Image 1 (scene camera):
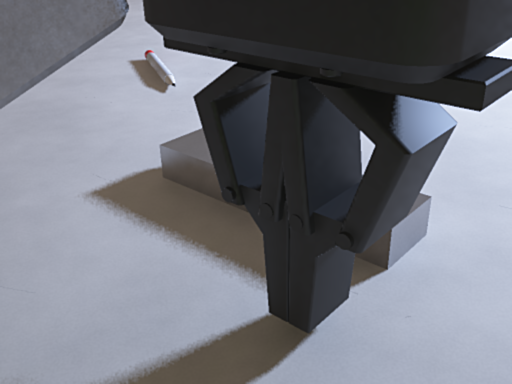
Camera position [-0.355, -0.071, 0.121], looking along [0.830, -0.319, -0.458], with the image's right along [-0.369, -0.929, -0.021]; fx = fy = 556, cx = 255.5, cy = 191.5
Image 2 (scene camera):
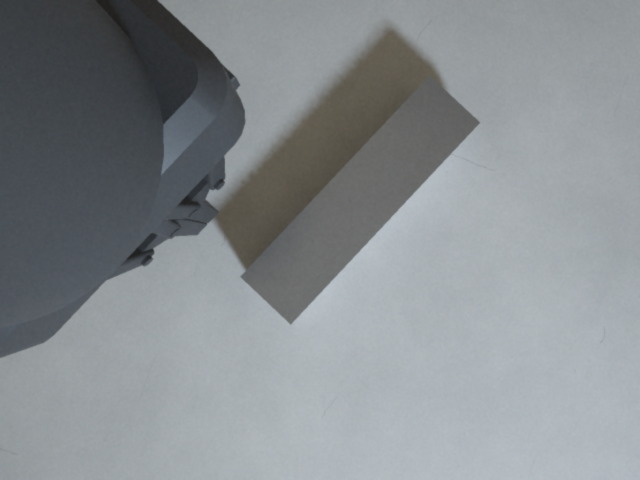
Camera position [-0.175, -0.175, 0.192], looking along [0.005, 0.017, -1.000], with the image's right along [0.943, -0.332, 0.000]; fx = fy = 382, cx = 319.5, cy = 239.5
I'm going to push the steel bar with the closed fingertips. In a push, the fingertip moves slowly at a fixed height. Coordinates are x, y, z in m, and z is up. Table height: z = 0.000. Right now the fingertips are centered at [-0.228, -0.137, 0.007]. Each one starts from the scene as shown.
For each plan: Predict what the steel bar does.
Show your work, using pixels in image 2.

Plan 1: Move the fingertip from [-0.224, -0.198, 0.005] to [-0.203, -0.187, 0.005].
Center of mass: [358, 201]
Path: [240, 324] to [274, 288]
Looking along the push, its line passes 0.001 m left of the center of mass.
That leaves almost no lever to turn it.
Answer: It slides along with almost no turn.

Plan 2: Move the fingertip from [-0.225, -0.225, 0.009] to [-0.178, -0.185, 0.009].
Center of mass: [358, 201]
Path: [256, 379] to [320, 267]
The line of the push goes through the center of mass.
That leaves almost no lever to turn it.
Answer: It slides along with almost no turn.

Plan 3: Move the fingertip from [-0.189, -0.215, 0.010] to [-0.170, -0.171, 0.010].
Center of mass: [358, 201]
Path: [321, 334] to [327, 235]
Looking along the push, its line passes 0.014 m left of the center of mass.
Pushing on the left turns it clockwise.
Answer: It slides, and turns clockwise by about 25° (seen from above).

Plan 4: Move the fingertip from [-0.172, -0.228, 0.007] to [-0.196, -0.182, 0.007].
Center of mass: [358, 201]
Path: [362, 348] to [284, 274]
Looking along the push, its line passes 0.050 m left of the center of mass.
Pushing on the left turns it clockwise.
Answer: It slides, and turns clockwise by about 20° (seen from above).

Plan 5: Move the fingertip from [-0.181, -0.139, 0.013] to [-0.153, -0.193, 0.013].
Center of mass: [358, 201]
Path: [282, 177] to [377, 266]
Looking along the push, its line passes 0.017 m right of the center of mass.
Pushing on the right turns it counterclockwise.
Answer: It slides, and turns counterclockwise by about 45° (seen from above).

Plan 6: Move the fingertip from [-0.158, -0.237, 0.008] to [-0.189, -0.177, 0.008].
Center of mass: [358, 201]
Path: [398, 356] to [294, 258]
Looking along the push, its line passes 0.041 m left of the center of mass.
Pushing on the left turns it clockwise.
Answer: It slides, and turns clockwise by about 25° (seen from above).

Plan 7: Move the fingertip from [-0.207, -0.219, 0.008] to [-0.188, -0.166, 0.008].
Center of mass: [358, 201]
Path: [288, 355] to [288, 237]
Looking along the push, its line passes 0.033 m left of the center of mass.
Pushing on the left turns it clockwise.
Answer: It slides, and turns clockwise by about 20° (seen from above).

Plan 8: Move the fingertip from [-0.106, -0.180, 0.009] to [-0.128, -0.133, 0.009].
Center of mass: [358, 201]
Path: [458, 207] to [383, 132]
Looking along the push, its line passes 0.032 m right of the center of mass.
Pushing on the right turns it counterclockwise.
Answer: It slides, and turns counterclockwise by about 35° (seen from above).
